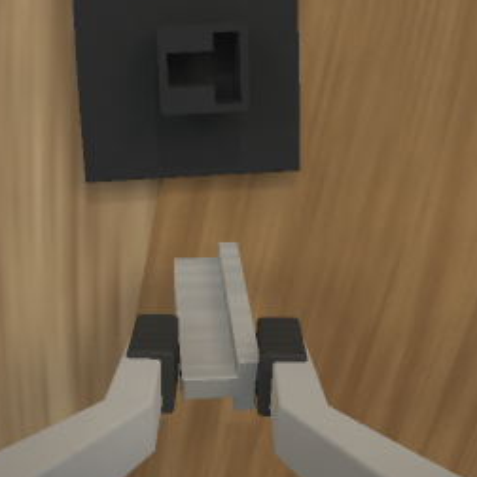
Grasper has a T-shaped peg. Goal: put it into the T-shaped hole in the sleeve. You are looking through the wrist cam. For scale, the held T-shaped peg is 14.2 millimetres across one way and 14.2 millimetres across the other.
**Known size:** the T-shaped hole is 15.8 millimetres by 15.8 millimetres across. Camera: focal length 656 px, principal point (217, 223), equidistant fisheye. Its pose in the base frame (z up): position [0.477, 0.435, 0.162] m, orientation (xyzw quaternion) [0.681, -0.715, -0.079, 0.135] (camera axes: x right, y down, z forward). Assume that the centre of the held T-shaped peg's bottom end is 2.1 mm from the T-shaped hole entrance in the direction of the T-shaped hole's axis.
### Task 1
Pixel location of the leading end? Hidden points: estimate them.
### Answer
(204, 267)
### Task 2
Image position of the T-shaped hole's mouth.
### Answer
(203, 68)
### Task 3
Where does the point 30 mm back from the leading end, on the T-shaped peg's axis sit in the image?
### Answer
(216, 360)
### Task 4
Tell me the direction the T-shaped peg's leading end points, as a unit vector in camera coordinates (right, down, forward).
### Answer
[-0.09, -0.55, 0.83]
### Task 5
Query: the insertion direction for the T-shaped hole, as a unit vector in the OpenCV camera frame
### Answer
[-0.08, -0.30, 0.95]
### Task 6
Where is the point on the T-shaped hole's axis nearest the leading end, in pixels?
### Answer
(204, 69)
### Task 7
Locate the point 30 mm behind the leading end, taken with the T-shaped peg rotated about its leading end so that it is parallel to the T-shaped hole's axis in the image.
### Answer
(215, 324)
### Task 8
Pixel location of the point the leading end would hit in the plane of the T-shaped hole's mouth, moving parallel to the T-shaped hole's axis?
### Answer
(203, 263)
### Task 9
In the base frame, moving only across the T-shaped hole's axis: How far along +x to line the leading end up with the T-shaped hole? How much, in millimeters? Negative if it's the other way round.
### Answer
45
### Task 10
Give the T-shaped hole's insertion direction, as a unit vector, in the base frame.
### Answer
[0.00, 0.00, -1.00]
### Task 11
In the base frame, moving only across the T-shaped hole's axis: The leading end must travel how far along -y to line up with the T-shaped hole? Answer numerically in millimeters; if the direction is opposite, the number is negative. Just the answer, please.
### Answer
2
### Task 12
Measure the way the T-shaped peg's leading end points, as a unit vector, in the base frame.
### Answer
[0.28, 0.00, -0.96]
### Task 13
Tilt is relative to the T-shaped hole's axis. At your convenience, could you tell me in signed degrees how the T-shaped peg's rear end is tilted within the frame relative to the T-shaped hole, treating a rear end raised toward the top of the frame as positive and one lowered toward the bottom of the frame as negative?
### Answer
-16°
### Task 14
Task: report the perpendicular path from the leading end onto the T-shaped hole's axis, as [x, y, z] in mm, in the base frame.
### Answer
[44.8, -1.8, 0.0]
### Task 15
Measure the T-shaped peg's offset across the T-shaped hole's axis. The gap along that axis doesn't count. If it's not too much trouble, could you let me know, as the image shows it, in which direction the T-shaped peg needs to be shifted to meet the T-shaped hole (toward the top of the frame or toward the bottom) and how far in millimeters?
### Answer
Toward the top of the frame, 45 mm
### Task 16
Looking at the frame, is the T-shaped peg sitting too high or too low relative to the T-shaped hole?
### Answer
Too low
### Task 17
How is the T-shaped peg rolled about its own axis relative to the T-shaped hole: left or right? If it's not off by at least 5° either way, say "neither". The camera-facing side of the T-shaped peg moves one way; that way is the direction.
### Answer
neither
